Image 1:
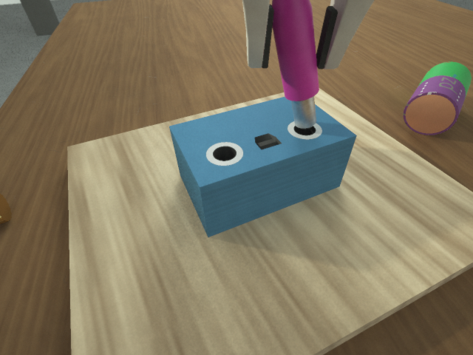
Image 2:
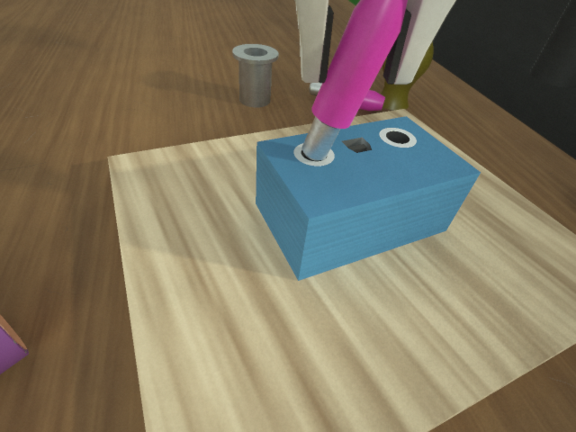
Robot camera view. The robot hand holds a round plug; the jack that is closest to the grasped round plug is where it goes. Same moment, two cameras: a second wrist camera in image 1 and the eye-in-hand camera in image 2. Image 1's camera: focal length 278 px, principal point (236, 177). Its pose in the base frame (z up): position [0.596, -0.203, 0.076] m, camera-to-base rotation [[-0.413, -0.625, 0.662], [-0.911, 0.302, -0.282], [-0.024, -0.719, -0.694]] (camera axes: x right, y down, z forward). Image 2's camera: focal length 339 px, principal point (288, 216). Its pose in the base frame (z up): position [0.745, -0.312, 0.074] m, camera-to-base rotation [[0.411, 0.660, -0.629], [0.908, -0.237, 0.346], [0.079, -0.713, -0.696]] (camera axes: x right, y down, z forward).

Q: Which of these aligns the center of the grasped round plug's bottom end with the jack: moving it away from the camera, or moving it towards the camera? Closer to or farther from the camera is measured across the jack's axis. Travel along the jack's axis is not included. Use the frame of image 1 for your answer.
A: Towards
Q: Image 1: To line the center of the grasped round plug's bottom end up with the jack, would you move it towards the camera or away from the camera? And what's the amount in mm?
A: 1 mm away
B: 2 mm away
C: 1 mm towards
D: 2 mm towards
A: D
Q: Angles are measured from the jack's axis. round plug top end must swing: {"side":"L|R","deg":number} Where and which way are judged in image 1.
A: {"side":"R","deg":14}
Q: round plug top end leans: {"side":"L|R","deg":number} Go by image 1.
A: {"side":"L","deg":14}
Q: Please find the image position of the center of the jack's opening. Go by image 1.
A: (304, 129)
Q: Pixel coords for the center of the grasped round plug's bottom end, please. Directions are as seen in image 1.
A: (305, 124)
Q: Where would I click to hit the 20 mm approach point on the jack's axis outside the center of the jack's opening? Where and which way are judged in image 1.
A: (313, 79)
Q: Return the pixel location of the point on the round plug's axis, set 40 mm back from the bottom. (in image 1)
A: (290, 11)
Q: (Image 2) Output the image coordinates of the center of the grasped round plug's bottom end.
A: (312, 154)
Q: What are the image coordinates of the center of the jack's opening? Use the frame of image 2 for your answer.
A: (314, 153)
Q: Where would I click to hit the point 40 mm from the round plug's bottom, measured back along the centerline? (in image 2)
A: (377, 19)
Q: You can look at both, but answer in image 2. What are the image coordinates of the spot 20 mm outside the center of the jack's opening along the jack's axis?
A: (323, 93)
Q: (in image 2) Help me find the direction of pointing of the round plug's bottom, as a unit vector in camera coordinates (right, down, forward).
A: [-0.33, 0.67, 0.67]
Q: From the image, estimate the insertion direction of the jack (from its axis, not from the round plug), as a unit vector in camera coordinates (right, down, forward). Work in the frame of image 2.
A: [-0.08, 0.71, 0.70]
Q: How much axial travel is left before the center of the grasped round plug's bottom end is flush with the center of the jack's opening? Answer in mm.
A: 1 mm
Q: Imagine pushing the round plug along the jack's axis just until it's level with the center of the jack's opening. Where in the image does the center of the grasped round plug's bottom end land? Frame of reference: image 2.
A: (312, 157)
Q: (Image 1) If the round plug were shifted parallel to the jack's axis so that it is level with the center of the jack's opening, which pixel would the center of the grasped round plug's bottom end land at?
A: (305, 126)
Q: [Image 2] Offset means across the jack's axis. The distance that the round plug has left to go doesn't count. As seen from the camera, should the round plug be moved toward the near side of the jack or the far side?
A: far
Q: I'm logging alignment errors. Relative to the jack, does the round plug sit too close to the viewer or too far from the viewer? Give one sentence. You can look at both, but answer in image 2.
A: It sits too close to the viewer.
